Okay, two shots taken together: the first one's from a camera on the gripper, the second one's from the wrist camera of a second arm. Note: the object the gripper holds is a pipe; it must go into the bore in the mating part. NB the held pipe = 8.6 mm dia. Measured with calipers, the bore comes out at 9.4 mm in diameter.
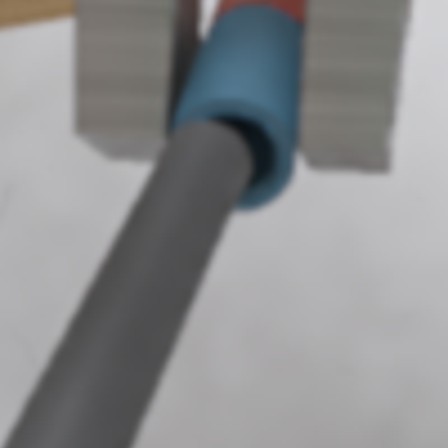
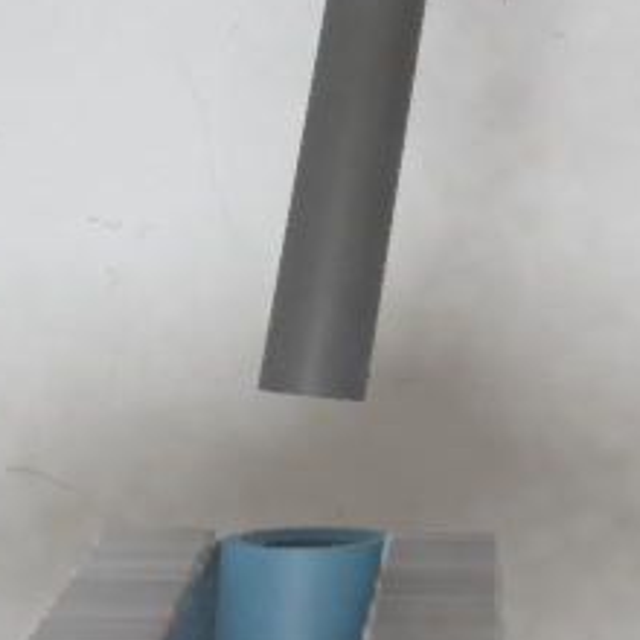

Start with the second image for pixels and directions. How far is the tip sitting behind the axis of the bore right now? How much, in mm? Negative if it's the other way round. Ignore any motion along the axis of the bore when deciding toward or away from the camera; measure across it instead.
-6.0

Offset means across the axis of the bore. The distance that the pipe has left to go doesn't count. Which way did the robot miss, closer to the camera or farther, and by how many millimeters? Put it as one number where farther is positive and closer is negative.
-6.0 mm

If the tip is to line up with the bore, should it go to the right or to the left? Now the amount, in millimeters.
0.5 mm right

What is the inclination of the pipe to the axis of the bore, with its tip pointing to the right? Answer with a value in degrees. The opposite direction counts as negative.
-5

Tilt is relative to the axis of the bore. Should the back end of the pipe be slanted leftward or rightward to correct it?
It should be slanted leftward.
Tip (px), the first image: (206, 160)
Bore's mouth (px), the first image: (231, 156)
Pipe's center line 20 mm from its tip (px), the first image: (152, 272)
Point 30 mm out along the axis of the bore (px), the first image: (189, 317)
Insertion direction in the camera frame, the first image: [0.02, -0.40, 0.92]
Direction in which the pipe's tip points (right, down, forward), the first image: [0.12, -0.41, 0.91]
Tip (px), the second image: (311, 395)
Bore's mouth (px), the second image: (307, 537)
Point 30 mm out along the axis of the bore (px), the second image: (331, 189)
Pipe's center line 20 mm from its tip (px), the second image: (350, 158)
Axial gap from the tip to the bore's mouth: 11.8 mm
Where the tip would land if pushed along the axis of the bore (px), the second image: (301, 548)
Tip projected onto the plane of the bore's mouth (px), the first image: (222, 106)

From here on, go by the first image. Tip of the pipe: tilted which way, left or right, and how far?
5° to the right

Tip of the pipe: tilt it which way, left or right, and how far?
5° to the left
